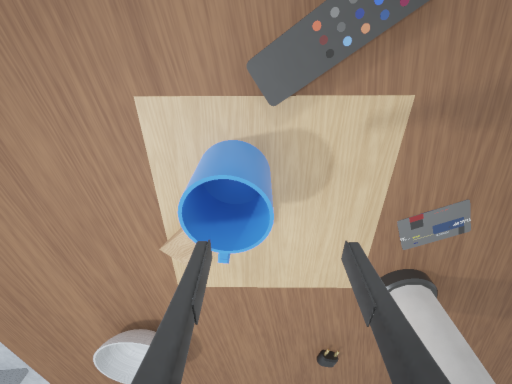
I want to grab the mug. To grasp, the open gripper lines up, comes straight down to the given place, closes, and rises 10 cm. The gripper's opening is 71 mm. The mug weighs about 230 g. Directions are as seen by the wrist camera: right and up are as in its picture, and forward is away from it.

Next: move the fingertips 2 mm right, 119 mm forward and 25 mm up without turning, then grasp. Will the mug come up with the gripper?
Yes

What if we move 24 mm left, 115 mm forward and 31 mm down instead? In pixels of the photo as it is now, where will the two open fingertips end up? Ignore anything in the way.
(207, 253) and (279, 254)

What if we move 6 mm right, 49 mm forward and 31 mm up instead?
(230, 191) and (327, 192)

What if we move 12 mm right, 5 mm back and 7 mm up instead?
(232, 237) and (369, 238)

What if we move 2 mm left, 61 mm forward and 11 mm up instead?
(222, 216) and (313, 217)

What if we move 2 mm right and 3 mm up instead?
(215, 243) and (346, 244)

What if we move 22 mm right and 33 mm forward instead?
(252, 237) and (358, 238)

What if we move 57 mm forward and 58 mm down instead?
(224, 308) and (317, 309)

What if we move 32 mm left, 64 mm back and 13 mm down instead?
(61, 343) and (307, 346)
